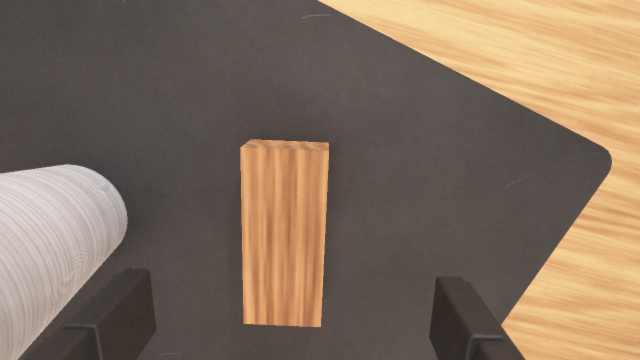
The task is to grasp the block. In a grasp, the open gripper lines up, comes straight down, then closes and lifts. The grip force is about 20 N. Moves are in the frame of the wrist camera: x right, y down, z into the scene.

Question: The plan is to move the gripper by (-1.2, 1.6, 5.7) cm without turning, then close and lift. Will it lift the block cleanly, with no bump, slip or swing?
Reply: No.

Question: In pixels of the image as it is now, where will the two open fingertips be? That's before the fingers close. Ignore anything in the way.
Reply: (181, 294) and (375, 299)

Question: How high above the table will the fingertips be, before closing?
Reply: 3.3 cm
